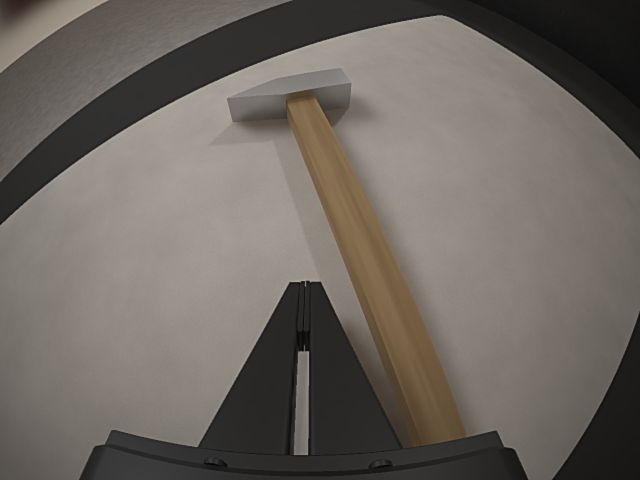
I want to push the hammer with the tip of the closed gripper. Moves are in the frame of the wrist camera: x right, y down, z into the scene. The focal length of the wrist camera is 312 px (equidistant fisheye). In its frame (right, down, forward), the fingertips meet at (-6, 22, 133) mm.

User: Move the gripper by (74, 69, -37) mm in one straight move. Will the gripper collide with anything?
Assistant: Yes

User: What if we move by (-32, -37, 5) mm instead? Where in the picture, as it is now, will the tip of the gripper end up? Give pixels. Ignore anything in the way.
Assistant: (235, 207)
